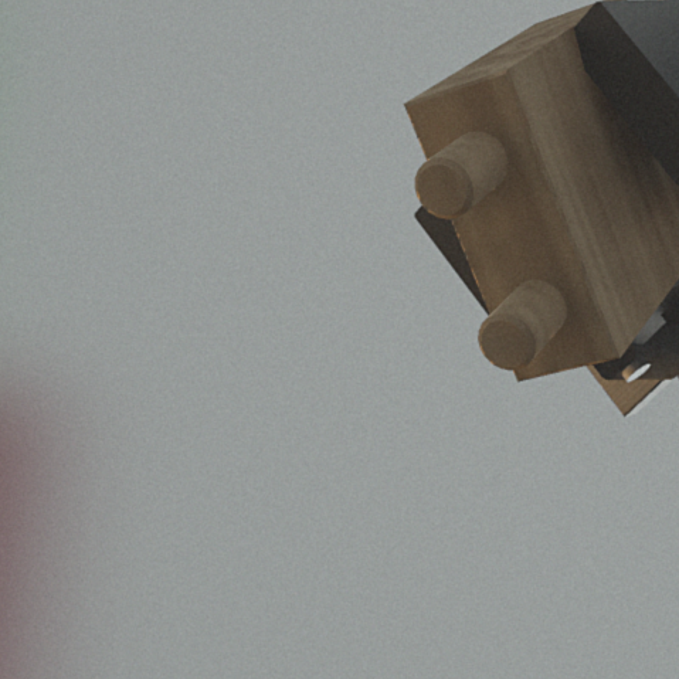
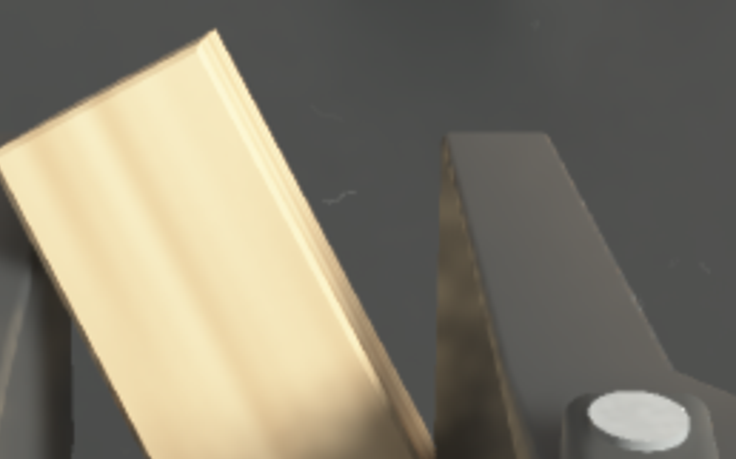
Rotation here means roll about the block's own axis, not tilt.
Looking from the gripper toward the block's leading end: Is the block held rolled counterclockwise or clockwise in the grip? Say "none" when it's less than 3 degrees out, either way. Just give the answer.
Counterclockwise
